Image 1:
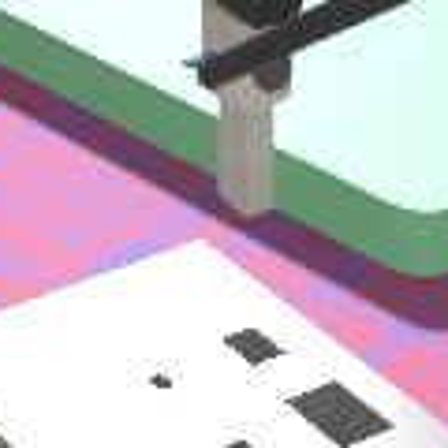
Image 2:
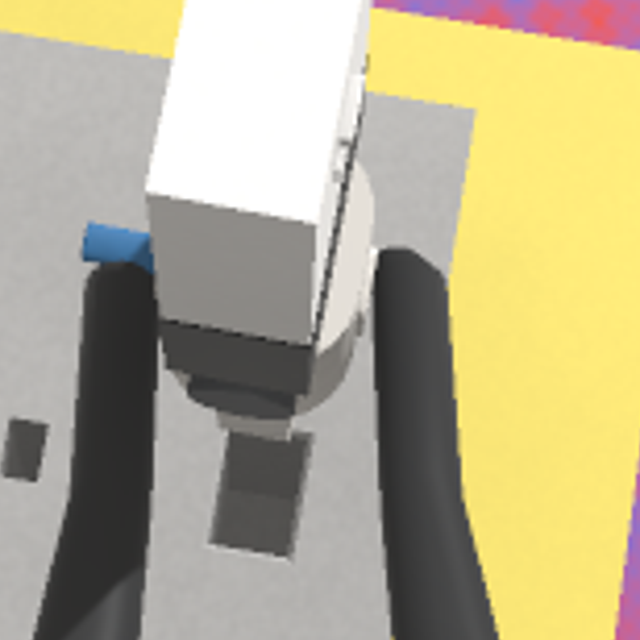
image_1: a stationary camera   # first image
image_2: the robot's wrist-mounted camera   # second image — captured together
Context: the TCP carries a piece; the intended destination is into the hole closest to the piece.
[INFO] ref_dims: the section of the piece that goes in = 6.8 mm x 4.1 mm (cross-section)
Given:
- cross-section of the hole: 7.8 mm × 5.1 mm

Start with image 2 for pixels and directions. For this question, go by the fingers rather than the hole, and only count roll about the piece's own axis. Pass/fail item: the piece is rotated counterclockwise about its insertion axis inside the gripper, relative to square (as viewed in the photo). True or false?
False
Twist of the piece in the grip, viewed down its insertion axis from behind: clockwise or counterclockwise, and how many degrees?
Clockwise 11.0°
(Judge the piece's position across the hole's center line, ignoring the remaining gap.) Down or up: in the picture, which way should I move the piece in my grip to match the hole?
down
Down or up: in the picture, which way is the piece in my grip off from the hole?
up
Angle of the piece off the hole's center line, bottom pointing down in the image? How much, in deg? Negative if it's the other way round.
-2.6
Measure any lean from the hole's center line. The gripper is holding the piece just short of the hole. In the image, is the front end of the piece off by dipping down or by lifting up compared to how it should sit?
up
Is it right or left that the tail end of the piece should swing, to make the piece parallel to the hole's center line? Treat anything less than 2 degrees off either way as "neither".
neither
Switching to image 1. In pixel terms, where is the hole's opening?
(253, 345)
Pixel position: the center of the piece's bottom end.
(245, 202)
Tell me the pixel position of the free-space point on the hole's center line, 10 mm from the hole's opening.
(252, 283)
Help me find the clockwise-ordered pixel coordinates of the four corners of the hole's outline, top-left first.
(222, 338), (252, 327), (284, 352), (254, 364)
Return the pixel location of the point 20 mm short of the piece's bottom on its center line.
(246, 72)
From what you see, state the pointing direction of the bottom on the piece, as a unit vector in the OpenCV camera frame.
[0.00, 0.89, 0.46]
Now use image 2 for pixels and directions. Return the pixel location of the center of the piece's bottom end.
(265, 378)
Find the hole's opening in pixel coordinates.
(258, 490)
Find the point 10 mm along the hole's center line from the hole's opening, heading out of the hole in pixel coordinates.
(259, 451)
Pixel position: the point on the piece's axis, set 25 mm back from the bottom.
(265, 269)
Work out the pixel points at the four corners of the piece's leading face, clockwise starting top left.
(241, 315), (311, 328), (289, 443), (218, 429)
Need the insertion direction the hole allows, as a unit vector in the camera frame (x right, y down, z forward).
[-0.01, 0.34, 0.94]
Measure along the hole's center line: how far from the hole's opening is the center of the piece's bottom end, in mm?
22.1 mm
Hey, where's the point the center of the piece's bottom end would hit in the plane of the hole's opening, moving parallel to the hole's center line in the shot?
(261, 470)
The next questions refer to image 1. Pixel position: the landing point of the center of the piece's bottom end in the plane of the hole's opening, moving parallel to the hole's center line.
(247, 341)
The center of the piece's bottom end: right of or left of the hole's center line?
Left
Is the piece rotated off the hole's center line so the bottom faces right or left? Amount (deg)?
1.3 degrees left
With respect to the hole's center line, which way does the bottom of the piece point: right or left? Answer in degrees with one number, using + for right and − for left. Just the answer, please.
-1.3
